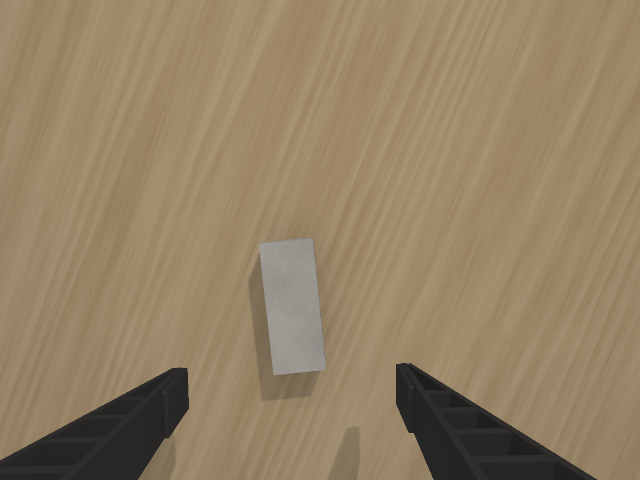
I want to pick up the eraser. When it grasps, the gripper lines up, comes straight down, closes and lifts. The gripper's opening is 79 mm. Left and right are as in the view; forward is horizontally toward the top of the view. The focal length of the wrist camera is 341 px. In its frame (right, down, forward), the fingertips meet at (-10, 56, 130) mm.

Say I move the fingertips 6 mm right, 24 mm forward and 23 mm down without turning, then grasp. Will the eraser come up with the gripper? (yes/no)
yes

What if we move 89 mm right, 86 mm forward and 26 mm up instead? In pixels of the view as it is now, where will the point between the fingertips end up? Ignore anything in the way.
(587, 144)

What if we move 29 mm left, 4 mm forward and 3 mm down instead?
(219, 370)
